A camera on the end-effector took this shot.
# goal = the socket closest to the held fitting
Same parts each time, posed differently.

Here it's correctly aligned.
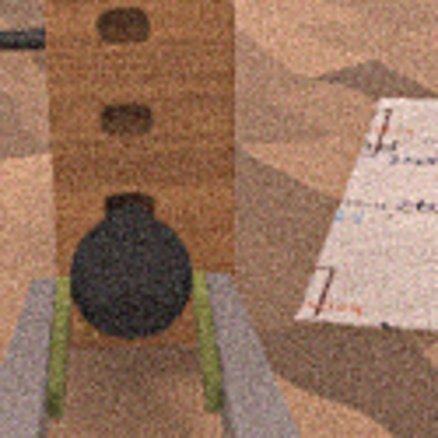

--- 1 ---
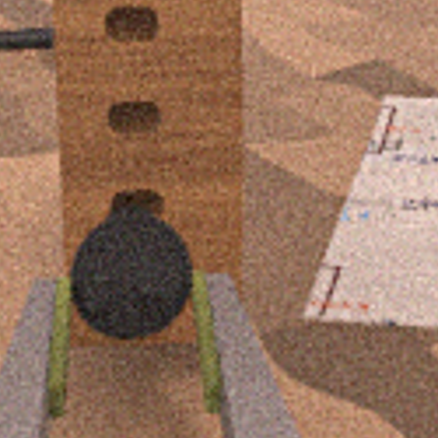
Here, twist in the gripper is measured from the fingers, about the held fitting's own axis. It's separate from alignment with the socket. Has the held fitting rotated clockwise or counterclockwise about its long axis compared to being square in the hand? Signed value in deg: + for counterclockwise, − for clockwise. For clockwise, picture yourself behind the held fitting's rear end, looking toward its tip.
+7
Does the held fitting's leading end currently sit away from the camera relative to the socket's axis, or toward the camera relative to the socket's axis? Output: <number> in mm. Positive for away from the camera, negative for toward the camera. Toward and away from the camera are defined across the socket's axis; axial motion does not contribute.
0
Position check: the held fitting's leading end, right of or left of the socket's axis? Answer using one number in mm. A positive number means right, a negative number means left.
-2
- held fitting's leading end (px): (129, 211)

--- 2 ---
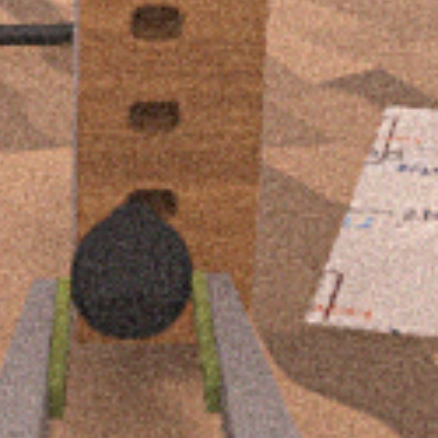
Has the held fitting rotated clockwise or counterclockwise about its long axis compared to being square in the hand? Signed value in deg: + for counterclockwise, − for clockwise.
0
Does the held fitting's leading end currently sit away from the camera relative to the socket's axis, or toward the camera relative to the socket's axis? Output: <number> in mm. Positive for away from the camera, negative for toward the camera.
0
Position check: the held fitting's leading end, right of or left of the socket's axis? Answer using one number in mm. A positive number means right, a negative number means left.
-4
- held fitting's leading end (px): (133, 208)

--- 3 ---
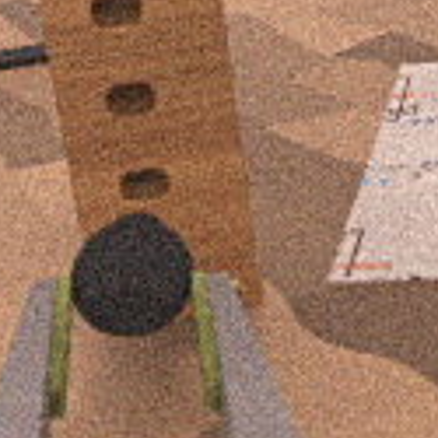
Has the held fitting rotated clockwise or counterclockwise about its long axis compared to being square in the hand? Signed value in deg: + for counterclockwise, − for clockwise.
0
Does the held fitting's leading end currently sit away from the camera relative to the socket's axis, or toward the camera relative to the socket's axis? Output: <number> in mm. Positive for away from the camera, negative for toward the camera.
+2
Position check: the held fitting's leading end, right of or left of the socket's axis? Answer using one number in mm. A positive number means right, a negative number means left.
-1
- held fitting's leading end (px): (139, 218)

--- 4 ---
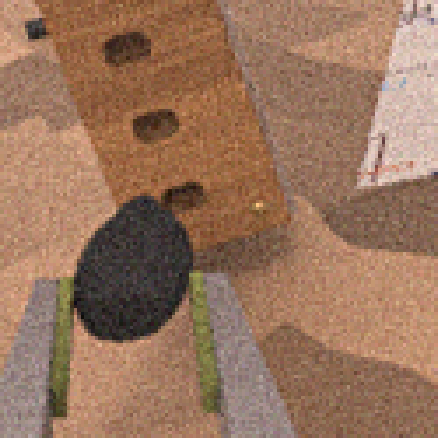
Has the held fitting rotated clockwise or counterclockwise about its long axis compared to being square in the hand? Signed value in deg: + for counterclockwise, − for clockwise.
+19
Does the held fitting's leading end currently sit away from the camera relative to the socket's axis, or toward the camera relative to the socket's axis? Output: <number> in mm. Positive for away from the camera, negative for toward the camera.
+3
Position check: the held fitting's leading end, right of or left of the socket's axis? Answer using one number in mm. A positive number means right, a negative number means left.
-4
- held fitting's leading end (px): (142, 201)

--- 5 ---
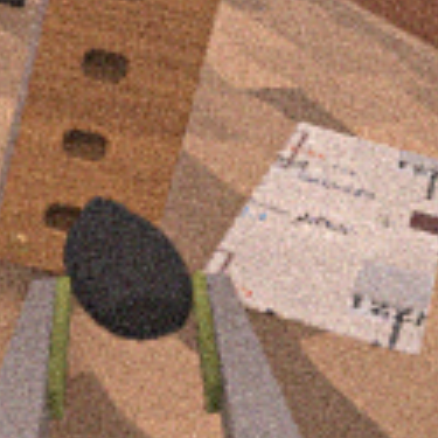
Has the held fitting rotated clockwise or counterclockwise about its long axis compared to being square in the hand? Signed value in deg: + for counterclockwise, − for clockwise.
-11
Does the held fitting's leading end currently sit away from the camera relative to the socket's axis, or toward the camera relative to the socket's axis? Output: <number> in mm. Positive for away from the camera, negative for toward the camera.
-1
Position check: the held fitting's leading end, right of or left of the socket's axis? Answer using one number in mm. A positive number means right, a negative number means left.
+3
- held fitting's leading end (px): (99, 203)

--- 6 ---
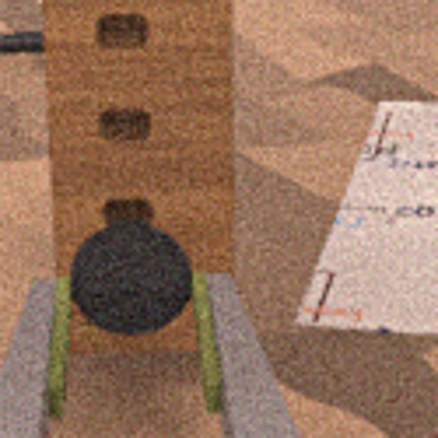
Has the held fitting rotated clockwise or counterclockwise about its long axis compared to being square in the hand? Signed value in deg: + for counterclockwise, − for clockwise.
0
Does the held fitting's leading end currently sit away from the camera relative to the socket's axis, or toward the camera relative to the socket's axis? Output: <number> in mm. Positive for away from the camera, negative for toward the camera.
+2
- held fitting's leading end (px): (128, 225)

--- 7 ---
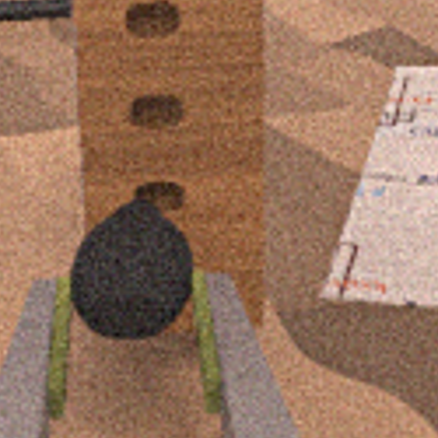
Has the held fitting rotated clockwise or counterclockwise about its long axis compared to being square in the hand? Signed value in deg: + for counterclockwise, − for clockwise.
+2
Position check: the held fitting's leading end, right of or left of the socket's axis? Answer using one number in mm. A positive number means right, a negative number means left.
-4
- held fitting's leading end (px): (138, 206)
